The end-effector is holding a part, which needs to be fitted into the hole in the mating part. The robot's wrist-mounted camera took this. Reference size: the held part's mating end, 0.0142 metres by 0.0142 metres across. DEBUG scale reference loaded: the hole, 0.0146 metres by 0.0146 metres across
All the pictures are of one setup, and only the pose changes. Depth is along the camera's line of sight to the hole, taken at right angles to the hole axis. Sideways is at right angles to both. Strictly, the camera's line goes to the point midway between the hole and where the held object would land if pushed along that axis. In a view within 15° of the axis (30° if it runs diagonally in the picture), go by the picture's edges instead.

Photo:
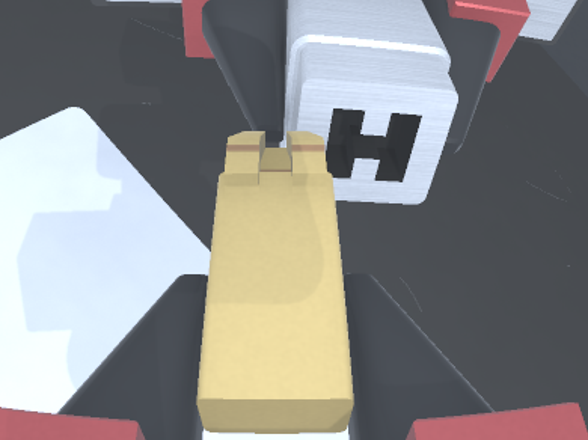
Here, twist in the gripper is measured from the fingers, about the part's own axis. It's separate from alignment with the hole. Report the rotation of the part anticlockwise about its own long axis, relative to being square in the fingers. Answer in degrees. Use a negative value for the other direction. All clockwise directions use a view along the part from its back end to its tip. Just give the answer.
0.0
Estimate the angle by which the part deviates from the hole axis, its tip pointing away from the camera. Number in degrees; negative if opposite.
0.0
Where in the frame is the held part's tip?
(275, 155)

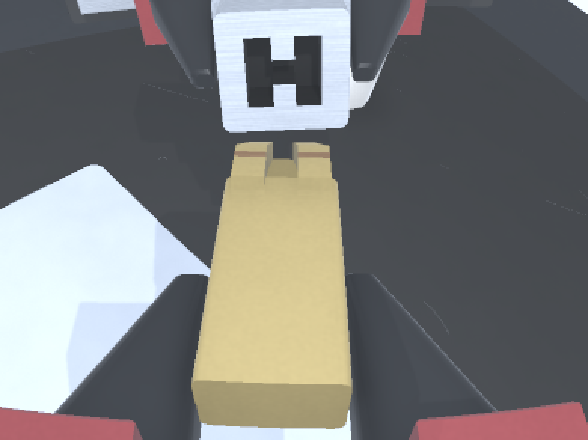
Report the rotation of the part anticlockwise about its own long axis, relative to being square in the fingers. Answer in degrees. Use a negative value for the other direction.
0.0
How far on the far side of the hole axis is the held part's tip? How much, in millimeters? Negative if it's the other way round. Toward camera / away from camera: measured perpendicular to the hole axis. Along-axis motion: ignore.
7.7
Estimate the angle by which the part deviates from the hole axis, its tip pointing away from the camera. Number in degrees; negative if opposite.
-1.9
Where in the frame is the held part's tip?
(283, 167)

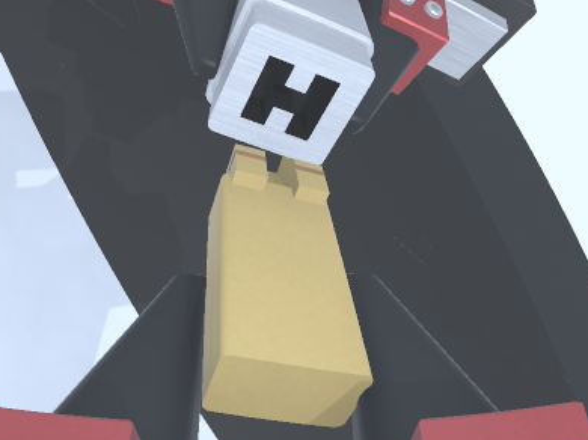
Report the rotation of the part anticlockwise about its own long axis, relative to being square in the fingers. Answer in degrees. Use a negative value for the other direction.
-18.3
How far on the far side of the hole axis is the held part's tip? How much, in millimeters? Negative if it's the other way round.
3.7
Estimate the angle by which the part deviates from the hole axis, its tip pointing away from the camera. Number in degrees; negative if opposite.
8.6
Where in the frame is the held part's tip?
(264, 179)

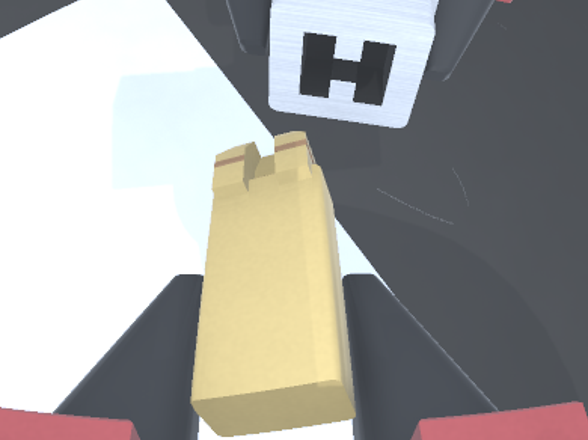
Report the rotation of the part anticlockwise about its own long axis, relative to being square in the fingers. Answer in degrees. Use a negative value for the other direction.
17.2
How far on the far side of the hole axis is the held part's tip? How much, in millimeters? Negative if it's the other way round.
10.0
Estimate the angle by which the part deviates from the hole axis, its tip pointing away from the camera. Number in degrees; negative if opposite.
18.4
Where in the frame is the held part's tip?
(273, 162)

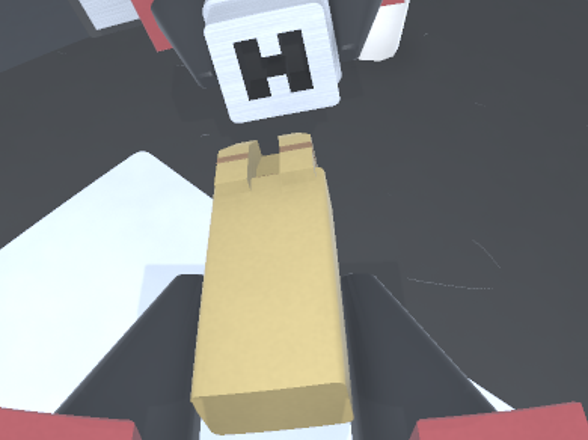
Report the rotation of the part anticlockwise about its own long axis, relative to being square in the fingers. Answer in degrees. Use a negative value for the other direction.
12.2
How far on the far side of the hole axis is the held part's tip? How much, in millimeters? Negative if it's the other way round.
-0.2
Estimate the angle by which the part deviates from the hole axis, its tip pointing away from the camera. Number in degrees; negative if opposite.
0.0
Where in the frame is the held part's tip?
(274, 162)

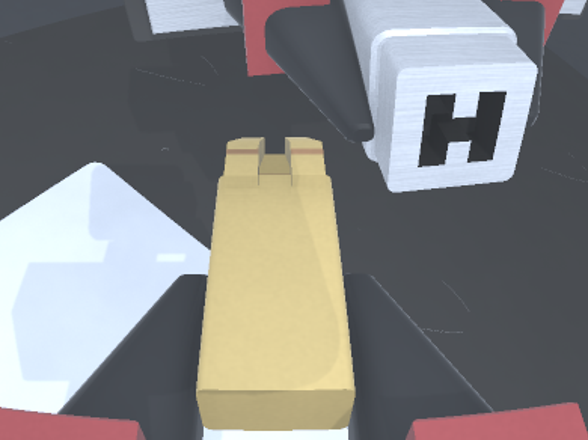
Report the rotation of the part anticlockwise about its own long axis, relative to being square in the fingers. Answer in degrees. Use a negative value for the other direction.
0.0
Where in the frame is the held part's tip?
(274, 162)

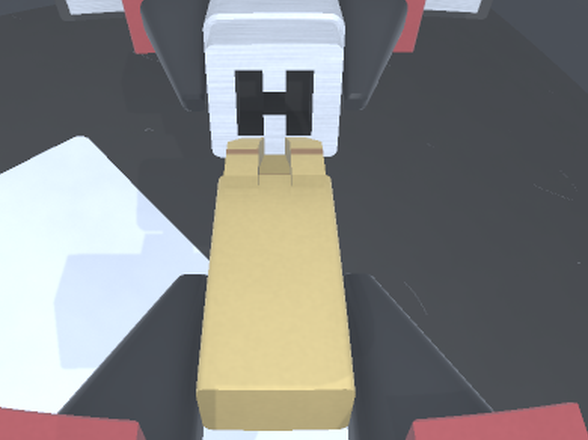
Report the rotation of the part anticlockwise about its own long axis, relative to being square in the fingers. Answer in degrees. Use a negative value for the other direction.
0.0
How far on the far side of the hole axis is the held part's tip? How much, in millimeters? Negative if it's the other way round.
0.0
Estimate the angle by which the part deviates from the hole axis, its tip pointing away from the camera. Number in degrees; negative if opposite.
0.0
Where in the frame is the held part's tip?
(274, 162)

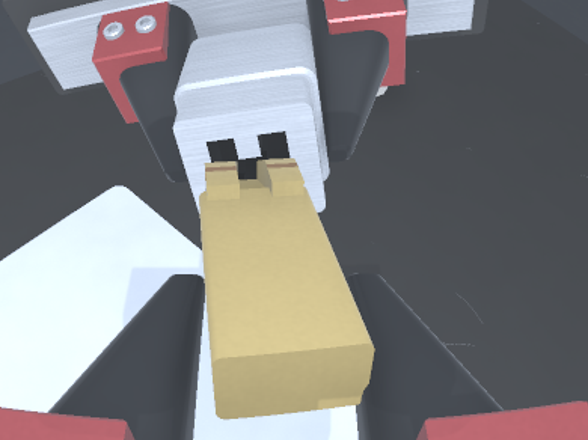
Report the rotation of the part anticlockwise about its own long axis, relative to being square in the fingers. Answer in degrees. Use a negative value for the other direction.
-0.8
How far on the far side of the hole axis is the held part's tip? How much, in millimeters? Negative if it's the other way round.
-3.4
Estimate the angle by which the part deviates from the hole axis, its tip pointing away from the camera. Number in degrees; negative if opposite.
11.2
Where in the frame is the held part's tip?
(247, 188)
